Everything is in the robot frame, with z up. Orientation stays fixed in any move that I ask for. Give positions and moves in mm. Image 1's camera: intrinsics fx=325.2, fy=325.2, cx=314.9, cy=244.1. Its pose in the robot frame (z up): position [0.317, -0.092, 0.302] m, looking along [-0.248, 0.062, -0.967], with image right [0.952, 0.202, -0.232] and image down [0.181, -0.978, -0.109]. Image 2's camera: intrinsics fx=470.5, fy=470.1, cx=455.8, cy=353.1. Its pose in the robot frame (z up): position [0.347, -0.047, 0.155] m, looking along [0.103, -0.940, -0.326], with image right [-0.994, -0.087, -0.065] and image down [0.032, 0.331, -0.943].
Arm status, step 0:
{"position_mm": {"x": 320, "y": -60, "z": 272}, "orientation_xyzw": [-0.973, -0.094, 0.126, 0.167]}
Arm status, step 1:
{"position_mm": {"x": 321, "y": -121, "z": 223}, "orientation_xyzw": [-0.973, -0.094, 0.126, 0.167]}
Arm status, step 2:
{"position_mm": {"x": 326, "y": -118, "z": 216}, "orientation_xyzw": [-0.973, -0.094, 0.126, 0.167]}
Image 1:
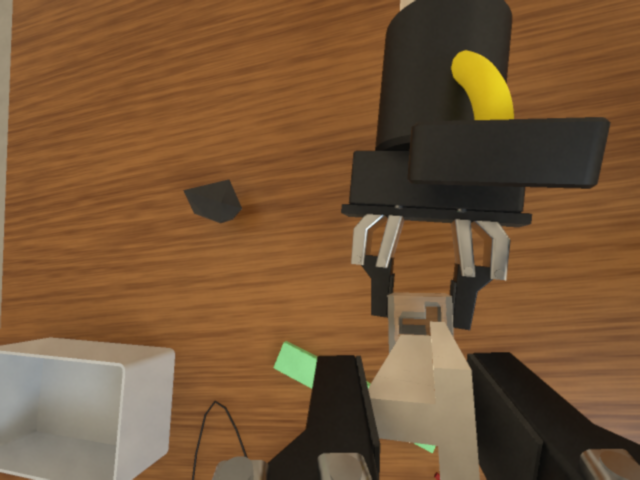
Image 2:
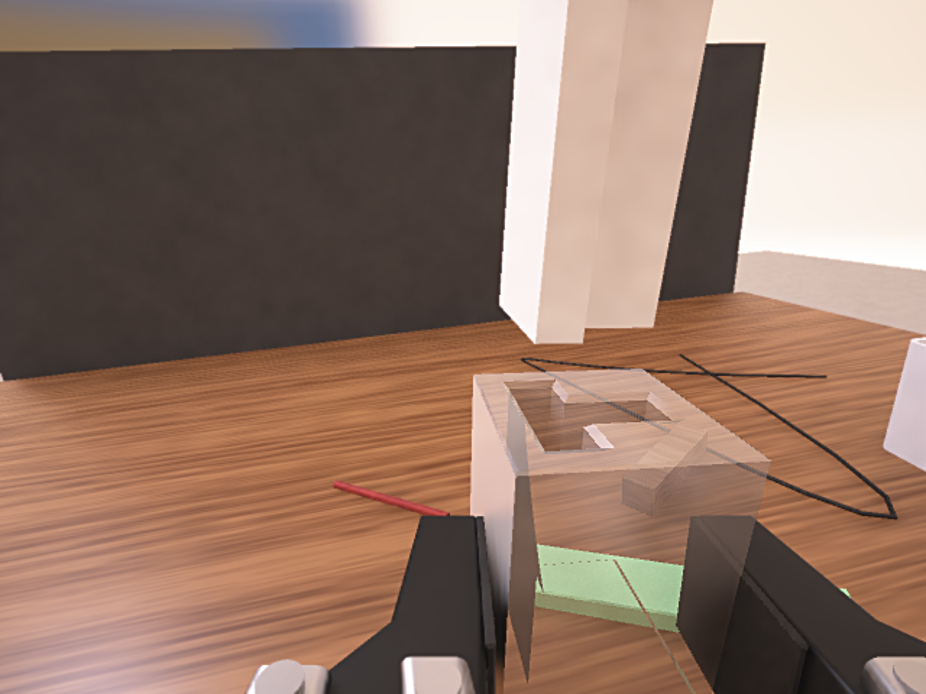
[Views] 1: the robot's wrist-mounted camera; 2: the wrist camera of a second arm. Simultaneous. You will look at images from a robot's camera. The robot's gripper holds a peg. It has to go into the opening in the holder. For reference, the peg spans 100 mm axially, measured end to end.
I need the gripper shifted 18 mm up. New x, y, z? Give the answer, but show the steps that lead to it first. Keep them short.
Now at {"x": 326, "y": -118, "z": 216}
Move by {"x": 0, "y": 0, "z": 18}
x: 326 + 0 = 326
y: -118 + 0 = -118
z: 216 + 18 = 234
So: {"x": 326, "y": -118, "z": 234}
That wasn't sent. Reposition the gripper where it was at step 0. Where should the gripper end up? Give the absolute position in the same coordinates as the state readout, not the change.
{"x": 320, "y": -60, "z": 272}
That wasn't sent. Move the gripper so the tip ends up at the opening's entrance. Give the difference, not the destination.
{"x": -2, "y": 6, "z": -12}
